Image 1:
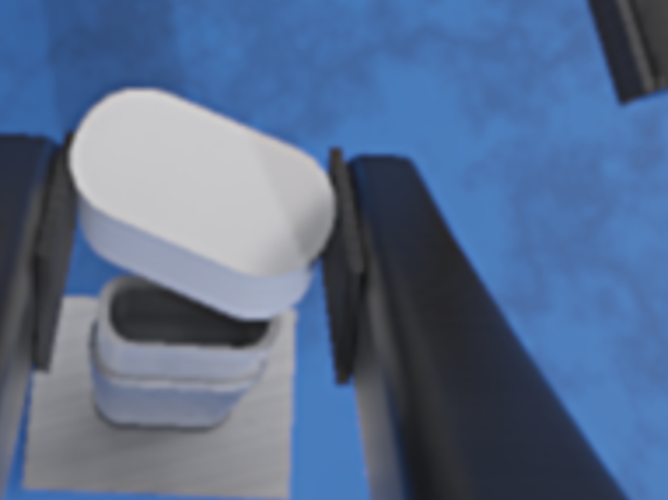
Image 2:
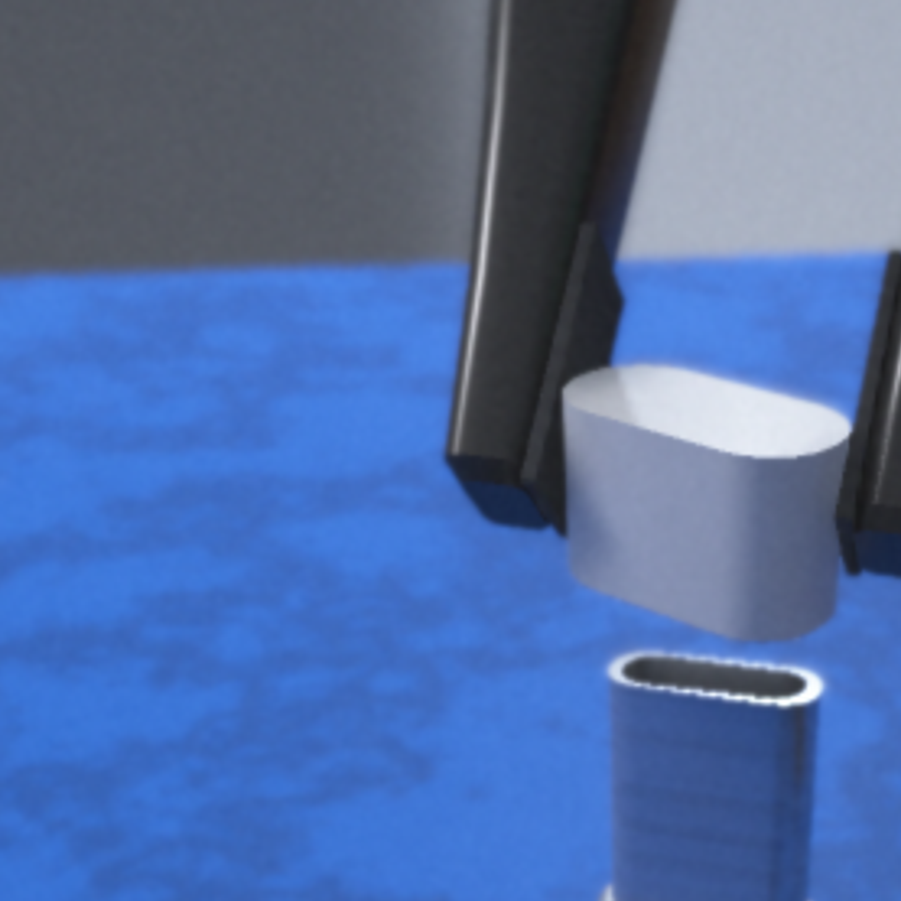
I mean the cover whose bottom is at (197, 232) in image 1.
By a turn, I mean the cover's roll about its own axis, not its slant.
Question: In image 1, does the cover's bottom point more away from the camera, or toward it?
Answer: Away

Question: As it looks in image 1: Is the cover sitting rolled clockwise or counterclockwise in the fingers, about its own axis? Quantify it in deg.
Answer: Clockwise, 21°

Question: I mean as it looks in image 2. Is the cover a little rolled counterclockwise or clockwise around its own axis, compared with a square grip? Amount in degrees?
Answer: Clockwise, 21°
